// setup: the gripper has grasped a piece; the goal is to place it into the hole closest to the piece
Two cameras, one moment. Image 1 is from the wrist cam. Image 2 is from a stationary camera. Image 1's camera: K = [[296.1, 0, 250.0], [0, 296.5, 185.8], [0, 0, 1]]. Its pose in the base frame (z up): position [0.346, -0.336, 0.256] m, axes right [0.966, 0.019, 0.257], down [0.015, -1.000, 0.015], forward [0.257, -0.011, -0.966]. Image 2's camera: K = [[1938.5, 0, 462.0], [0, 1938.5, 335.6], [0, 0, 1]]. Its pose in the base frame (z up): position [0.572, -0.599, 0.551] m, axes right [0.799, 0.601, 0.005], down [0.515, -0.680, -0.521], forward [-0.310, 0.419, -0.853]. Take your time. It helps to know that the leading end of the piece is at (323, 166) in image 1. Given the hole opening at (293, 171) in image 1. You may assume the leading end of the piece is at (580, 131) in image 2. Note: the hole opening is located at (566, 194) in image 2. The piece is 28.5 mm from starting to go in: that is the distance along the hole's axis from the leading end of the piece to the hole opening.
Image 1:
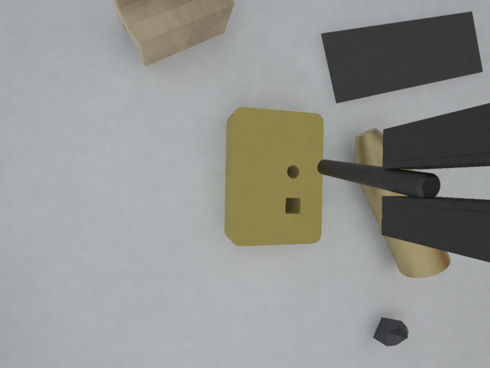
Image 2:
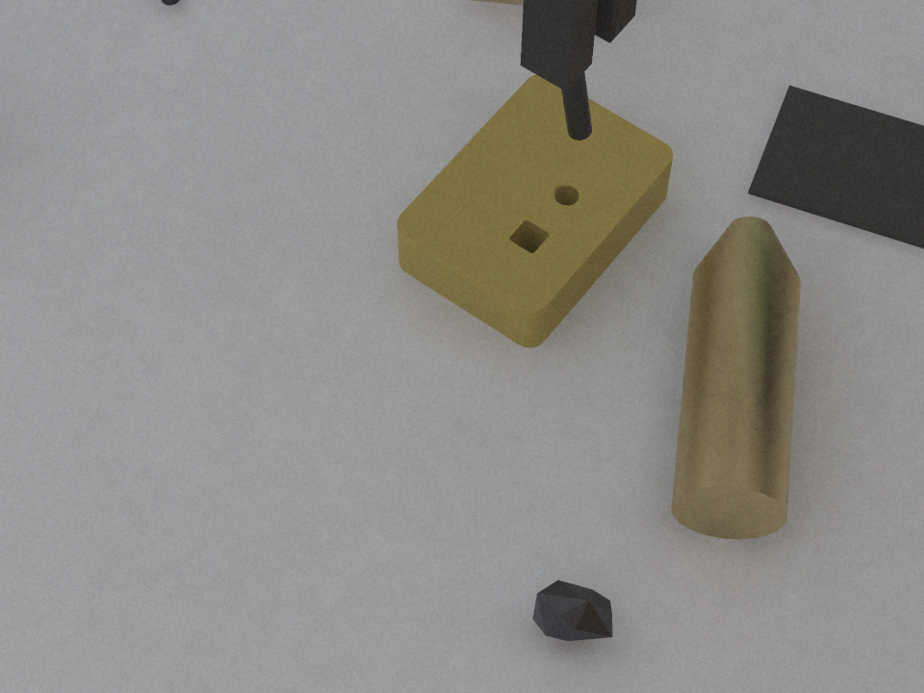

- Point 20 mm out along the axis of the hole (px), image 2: (570, 151)
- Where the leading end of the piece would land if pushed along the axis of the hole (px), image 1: (296, 169)
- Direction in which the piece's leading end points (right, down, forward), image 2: [0.13, 0.47, 0.88]

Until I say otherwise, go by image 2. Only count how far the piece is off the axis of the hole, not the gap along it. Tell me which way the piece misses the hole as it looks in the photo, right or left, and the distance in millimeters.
Right, 2.0 millimeters

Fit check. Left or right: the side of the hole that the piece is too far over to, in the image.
Right
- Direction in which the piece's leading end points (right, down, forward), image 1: [-0.18, -0.14, 0.97]
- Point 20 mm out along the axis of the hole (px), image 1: (311, 170)
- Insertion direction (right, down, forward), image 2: [-0.01, 0.52, 0.85]
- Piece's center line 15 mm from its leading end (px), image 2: (575, 99)

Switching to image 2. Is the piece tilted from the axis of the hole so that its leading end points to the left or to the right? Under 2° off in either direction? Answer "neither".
Right
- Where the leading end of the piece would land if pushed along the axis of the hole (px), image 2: (574, 194)
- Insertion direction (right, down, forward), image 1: [-0.26, -0.02, 0.97]

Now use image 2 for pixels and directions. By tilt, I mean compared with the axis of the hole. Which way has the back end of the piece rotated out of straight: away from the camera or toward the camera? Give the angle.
Toward the camera, 4°
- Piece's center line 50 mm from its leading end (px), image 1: (402, 181)

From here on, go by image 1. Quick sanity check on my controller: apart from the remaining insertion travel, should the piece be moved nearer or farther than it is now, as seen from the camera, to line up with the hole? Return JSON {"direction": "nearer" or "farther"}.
{"direction": "nearer"}

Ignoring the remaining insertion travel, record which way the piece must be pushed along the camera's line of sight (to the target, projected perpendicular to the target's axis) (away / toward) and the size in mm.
Toward, 1.8 mm

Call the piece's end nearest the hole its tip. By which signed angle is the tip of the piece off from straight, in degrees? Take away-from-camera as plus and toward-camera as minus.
+5°

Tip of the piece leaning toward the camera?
No
